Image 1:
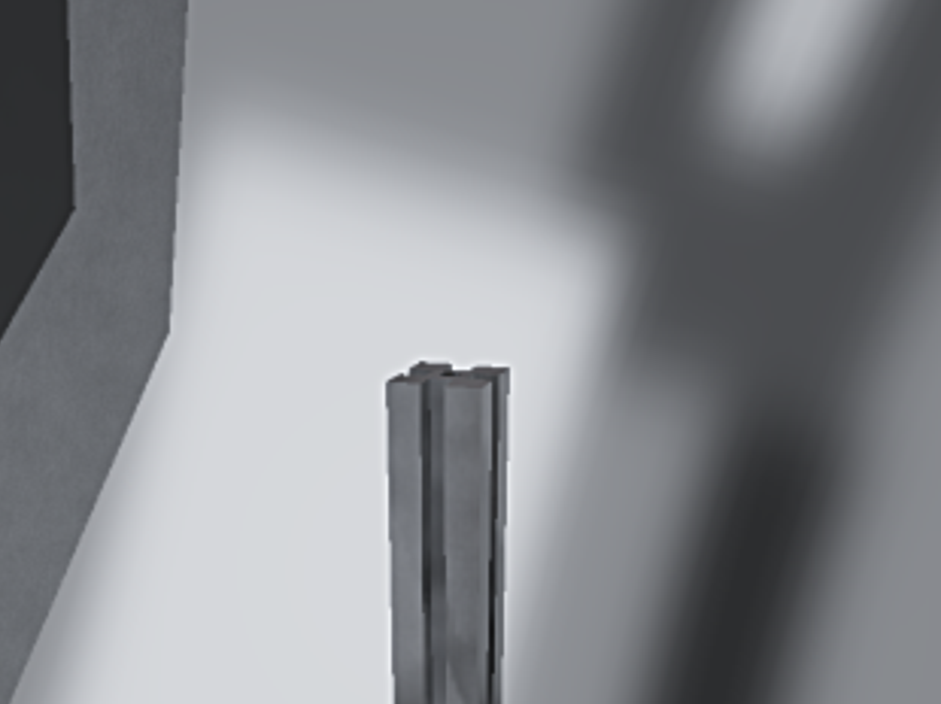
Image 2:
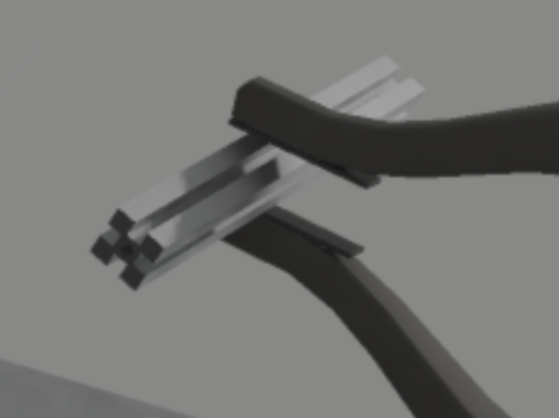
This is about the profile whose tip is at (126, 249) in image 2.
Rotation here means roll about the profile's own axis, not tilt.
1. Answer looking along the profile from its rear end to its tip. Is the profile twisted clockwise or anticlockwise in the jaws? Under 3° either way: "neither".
Anticlockwise
